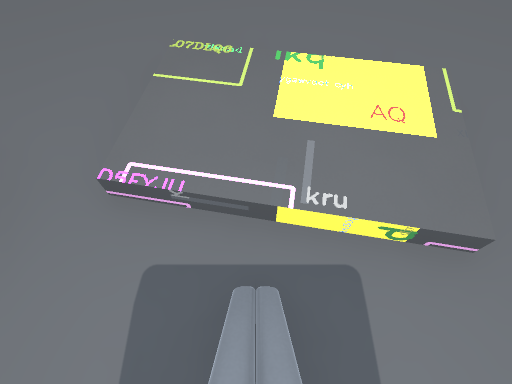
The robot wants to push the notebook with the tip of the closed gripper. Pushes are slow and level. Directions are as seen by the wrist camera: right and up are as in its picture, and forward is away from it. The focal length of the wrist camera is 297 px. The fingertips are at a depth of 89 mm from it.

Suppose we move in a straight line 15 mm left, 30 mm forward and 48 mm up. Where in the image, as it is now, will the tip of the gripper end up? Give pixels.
(217, 152)

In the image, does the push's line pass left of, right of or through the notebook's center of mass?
Left of it

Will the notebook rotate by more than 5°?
Yes
